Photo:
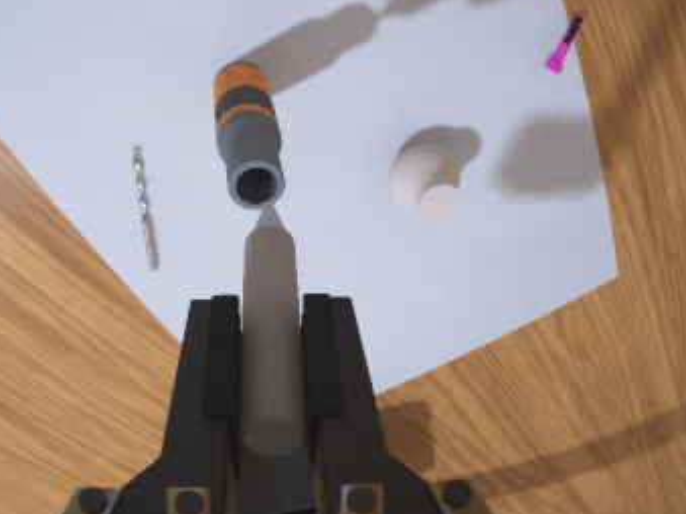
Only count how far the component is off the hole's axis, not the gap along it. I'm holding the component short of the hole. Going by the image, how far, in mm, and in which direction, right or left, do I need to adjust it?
2.6 mm, left
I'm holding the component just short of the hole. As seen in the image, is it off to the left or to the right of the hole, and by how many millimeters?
To the right, 2.6 mm
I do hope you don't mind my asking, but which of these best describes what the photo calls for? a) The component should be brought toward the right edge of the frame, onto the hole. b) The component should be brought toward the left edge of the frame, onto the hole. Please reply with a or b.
b
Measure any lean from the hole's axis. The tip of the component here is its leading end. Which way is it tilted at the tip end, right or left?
right
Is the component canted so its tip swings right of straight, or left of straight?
Right
